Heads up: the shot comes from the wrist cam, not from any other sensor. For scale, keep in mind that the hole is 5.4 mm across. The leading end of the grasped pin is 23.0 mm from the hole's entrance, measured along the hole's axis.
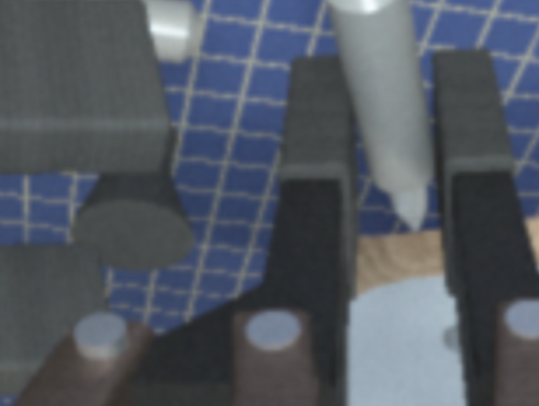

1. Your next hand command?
Swing the grasped pin's tail end 2.9° right and 3.8° farther from the camera, pivoting on its tip. Shift the grasped pin 5 mm right and 6 mm closer to the camera. Then push it straight in.
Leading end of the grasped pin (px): (416, 229)
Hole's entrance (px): (460, 336)
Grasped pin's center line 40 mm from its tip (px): (379, 56)
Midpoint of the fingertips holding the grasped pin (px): (393, 115)
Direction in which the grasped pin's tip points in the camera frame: [0.14, 0.67, 0.73]
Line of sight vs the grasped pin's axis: 31.3°
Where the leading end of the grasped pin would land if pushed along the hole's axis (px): (424, 309)
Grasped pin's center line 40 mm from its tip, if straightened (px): (395, 37)
